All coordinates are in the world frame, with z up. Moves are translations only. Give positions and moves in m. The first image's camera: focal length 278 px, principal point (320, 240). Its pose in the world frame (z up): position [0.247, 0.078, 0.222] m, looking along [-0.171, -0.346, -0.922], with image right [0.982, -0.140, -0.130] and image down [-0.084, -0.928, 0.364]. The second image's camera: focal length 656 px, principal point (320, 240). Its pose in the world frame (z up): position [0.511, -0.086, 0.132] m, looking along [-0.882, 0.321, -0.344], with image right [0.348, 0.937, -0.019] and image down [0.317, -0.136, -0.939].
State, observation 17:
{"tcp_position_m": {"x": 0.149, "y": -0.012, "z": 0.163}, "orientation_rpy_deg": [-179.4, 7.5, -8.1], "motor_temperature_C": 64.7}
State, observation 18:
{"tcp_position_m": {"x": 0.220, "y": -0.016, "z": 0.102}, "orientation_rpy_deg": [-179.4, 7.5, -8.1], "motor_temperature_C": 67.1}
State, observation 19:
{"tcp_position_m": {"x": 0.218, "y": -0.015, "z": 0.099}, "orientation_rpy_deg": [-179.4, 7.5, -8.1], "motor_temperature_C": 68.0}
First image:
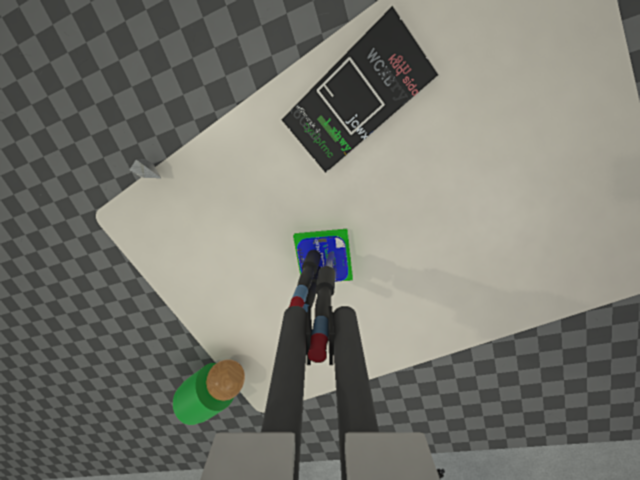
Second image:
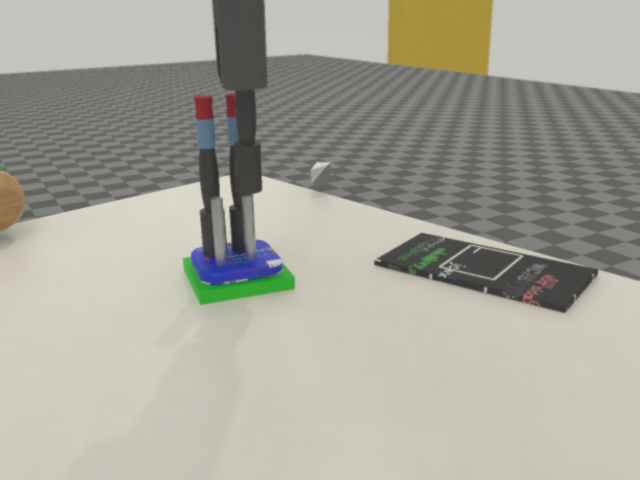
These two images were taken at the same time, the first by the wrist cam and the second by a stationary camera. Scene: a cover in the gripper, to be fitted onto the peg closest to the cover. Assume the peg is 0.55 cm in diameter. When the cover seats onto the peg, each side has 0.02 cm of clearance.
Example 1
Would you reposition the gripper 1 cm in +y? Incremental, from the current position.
{"x": 0.000, "y": 0.010, "z": 0.000}
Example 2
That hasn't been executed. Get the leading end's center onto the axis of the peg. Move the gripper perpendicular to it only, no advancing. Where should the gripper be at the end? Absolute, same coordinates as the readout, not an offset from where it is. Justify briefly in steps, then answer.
Now at {"x": 0.218, "y": -0.015, "z": 0.099}
Move by {"x": 0.000, "y": -0.001, "z": 0.000}
x: 0.218 + 0.000 = 0.218
y: -0.015 - 0.001 = -0.016
z: 0.099 + 0.000 = 0.099
Answer: {"x": 0.218, "y": -0.016, "z": 0.099}
